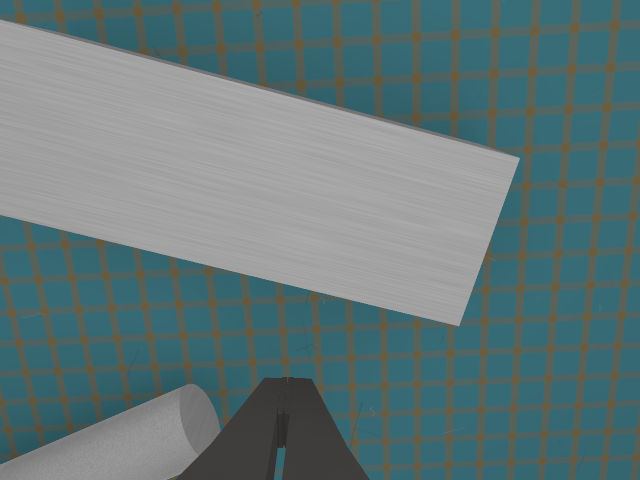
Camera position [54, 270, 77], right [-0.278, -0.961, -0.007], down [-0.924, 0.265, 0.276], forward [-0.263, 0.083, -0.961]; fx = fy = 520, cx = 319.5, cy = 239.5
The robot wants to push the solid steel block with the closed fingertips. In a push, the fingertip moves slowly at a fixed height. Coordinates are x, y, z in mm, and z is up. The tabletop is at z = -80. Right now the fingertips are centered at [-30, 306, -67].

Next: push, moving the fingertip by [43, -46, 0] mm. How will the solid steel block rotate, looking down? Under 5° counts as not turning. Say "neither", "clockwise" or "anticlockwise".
anticlockwise

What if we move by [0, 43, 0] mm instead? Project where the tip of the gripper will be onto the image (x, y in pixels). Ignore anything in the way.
[161, 424]

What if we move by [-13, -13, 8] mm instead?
[339, 433]

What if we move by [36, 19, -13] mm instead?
[202, 290]

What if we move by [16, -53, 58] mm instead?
[509, 424]

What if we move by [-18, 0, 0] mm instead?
[304, 440]

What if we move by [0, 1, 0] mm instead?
[283, 393]

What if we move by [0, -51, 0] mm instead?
[447, 352]
